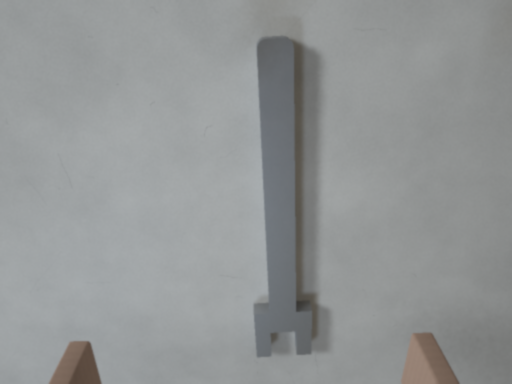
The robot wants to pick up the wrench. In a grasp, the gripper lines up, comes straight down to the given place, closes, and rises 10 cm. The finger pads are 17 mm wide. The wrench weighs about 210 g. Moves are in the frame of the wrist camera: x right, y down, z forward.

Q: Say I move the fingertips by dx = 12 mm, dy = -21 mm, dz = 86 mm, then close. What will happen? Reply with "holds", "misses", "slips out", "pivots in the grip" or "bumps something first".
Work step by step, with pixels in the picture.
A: Open fingertips: (190, 248) and (365, 244)
Their height above the table: 14 mm
Way in: clear.
Between the pads: nothing. They close 5 mm short of it.
Answer: misses

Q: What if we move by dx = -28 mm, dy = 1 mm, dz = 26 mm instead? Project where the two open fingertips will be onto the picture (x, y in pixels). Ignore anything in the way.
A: (46, 335) and (298, 329)

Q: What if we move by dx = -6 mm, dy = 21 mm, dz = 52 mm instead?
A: (132, 361) and (343, 356)

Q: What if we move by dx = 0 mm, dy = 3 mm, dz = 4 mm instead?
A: (103, 369) and (400, 362)
